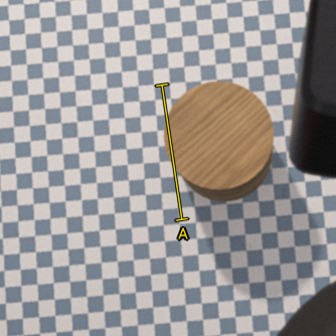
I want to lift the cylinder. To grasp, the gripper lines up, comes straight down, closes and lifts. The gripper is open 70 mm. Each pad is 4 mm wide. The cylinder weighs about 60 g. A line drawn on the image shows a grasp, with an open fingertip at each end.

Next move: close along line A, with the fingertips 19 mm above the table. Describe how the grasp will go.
It slips out as the fingers close.
